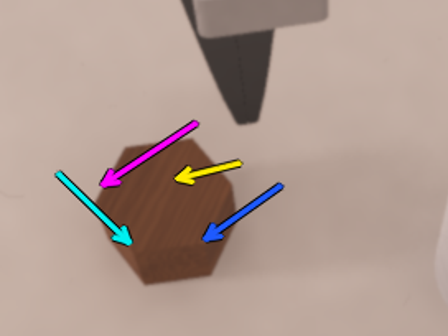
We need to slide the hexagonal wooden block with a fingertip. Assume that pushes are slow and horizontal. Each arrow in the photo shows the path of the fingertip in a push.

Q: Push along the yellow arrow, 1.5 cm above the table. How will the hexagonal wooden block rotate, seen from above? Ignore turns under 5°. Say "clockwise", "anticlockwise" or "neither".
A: anticlockwise

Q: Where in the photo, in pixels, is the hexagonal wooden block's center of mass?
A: [168, 211]

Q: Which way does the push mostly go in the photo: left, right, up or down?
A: left

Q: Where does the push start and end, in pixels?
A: From [238, 163] to [177, 178]
